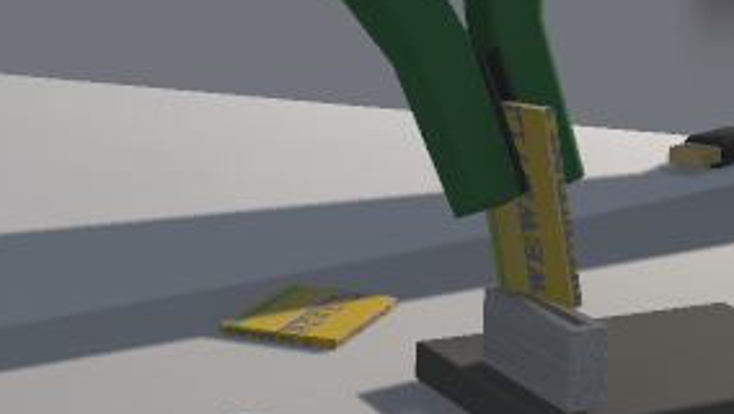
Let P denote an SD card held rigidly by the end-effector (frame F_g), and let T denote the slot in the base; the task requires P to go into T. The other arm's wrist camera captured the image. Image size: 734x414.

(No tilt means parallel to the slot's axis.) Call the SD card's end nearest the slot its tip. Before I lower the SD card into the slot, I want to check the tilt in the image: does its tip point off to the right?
Yes

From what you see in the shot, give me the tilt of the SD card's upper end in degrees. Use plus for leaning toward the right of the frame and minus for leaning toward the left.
-11°
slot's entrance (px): (544, 305)
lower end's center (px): (538, 295)
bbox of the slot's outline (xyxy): [501, 285, 589, 325]
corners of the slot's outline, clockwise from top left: (501, 287), (514, 285), (589, 324), (576, 325)
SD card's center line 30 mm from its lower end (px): (511, 115)
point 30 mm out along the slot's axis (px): (552, 123)
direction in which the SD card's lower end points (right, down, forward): [0.13, 0.91, 0.39]
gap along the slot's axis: 1.4 mm
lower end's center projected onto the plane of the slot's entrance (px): (538, 303)
